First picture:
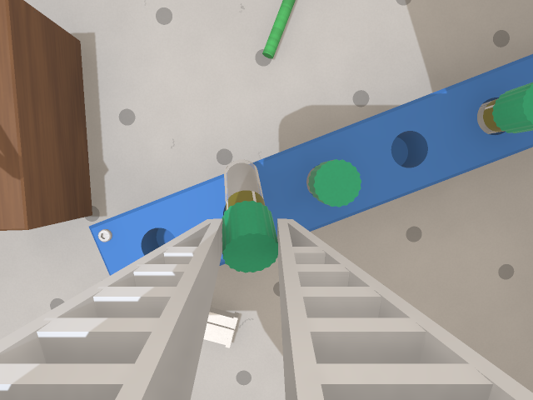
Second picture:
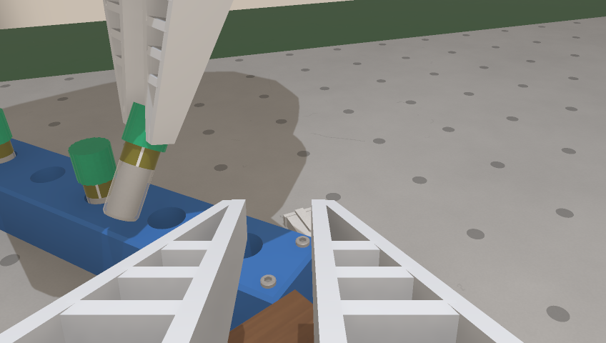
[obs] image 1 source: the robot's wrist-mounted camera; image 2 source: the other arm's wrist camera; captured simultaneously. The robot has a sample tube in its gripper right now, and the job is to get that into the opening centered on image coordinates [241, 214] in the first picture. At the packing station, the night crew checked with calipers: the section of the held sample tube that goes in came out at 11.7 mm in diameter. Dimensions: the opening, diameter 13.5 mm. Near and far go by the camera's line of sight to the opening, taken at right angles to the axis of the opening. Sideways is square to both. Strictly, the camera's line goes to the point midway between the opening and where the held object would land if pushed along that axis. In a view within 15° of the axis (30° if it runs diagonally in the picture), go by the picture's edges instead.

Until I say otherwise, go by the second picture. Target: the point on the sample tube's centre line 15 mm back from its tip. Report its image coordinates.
(134, 173)

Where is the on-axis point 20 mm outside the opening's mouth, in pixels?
(157, 169)

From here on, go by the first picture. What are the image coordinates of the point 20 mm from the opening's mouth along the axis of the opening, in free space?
(236, 221)

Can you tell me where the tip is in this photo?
(240, 172)

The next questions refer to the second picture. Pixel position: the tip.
(120, 216)

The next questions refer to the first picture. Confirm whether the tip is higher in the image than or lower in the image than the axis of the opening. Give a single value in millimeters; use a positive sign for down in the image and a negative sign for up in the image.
-15.3

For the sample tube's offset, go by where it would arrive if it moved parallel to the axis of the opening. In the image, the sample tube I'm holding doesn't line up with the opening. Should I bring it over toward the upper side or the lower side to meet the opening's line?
lower

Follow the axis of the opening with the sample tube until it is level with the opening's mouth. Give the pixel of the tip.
(242, 172)

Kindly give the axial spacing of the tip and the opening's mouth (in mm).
7.6

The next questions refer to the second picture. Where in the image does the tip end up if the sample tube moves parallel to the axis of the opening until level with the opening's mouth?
(124, 234)

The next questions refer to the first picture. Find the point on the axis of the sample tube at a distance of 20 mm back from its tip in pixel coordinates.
(245, 209)

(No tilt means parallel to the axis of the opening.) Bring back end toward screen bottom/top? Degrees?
Toward screen top, 33°

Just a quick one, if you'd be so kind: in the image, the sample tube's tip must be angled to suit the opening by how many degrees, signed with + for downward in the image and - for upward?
+33°

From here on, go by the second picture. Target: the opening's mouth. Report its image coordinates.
(166, 217)

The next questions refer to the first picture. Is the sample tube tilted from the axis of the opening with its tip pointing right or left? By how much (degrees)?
8° left

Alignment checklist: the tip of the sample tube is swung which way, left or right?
left

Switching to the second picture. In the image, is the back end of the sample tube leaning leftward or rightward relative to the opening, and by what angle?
Rightward, 29°

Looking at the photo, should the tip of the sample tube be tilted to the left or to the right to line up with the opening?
To the right.
